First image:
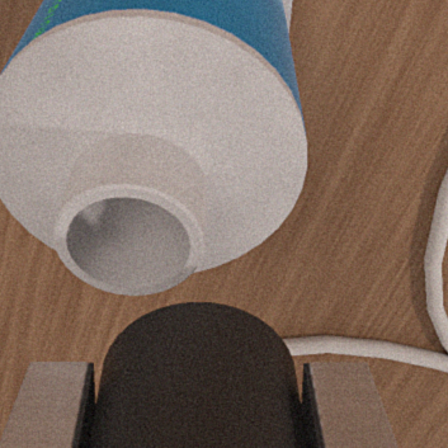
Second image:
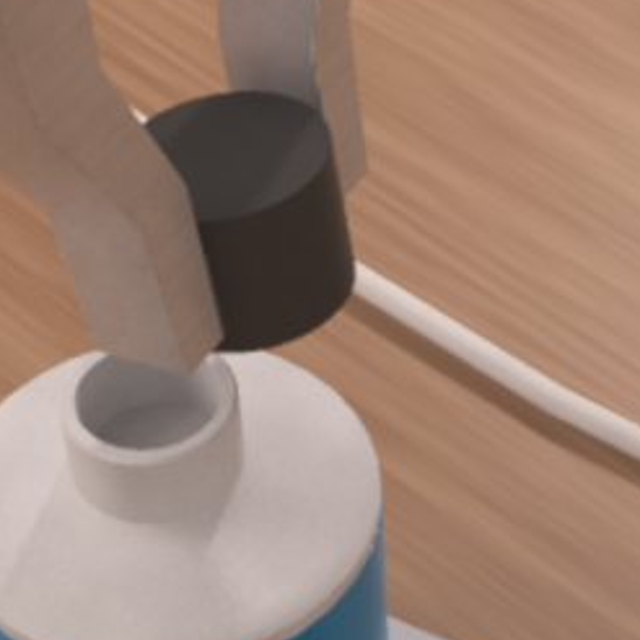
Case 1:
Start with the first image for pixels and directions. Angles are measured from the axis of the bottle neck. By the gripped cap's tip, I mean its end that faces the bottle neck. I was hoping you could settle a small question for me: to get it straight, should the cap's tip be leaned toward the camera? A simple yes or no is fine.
Yes
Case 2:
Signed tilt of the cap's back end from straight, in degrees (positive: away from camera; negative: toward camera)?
-9°
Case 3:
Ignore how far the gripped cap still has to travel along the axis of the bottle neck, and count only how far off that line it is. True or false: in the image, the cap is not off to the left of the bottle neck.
True
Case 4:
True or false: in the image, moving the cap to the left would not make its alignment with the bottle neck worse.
True
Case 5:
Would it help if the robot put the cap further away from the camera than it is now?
No
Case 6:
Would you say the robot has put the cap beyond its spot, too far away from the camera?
Yes
